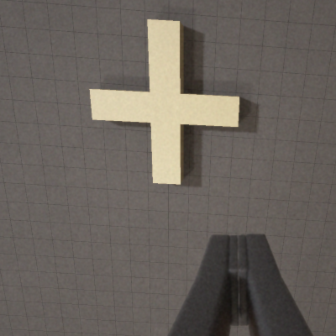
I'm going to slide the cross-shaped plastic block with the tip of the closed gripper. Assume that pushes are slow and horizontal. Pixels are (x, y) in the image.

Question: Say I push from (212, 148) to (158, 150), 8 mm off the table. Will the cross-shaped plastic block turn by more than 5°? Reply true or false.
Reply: true
